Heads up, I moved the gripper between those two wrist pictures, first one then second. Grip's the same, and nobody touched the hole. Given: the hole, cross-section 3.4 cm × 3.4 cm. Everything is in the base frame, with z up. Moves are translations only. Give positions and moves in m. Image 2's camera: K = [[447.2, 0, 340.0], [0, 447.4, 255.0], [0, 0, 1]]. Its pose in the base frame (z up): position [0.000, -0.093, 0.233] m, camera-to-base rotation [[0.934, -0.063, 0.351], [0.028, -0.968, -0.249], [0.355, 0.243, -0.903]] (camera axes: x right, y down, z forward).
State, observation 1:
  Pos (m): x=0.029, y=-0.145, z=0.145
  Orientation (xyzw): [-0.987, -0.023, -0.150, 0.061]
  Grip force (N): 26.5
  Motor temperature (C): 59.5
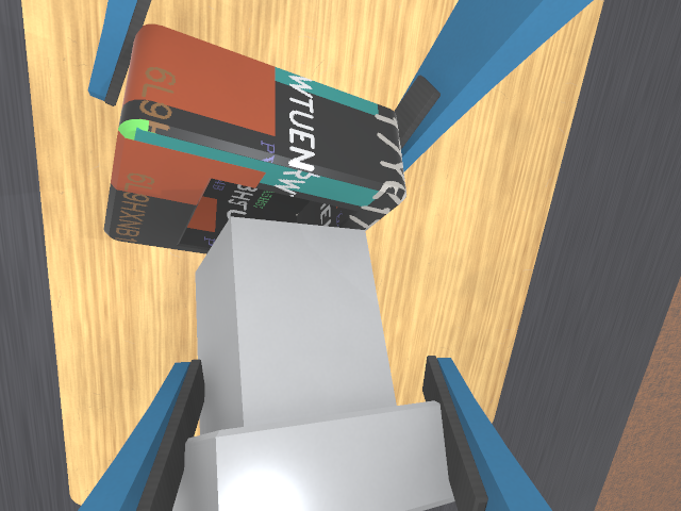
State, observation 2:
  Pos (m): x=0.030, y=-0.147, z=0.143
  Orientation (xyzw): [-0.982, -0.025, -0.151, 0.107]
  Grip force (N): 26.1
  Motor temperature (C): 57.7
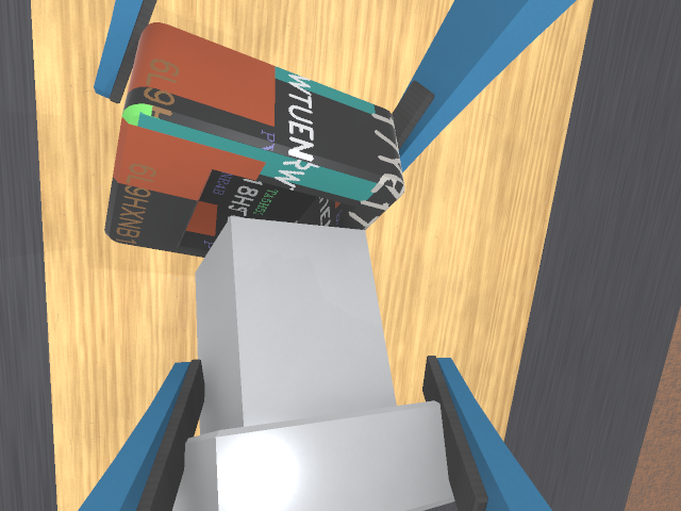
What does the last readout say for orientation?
[-0.982, -0.025, -0.151, 0.107]
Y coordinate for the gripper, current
-0.147
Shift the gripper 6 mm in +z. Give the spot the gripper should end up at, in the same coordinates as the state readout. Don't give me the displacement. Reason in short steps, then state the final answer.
Now at x=0.030, y=-0.147, z=0.143
Move by x=0.000, y=0.000, z=0.006
x: 0.030 + 0.000 = 0.030
y: -0.147 + 0.000 = -0.147
z: 0.143 + 0.006 = 0.149
=> x=0.030, y=-0.147, z=0.149
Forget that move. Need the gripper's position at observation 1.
x=0.029, y=-0.145, z=0.145
